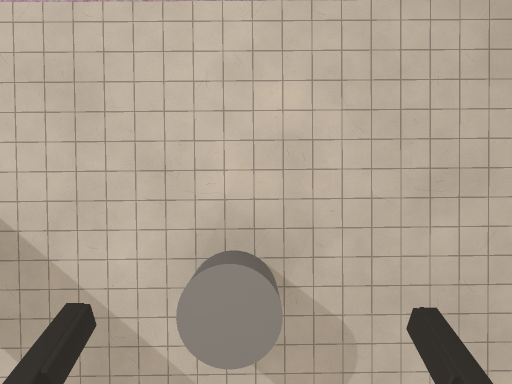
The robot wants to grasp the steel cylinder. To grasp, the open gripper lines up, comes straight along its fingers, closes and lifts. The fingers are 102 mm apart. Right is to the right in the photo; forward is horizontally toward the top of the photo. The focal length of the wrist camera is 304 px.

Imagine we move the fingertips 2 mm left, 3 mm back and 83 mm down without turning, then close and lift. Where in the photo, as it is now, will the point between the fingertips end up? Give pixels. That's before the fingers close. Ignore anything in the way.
(249, 262)

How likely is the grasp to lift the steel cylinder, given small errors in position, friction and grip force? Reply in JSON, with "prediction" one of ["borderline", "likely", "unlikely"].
{"prediction": "unlikely"}

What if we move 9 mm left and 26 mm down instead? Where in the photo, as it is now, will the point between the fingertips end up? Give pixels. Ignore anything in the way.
(230, 289)

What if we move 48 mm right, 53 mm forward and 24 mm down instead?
(372, 158)
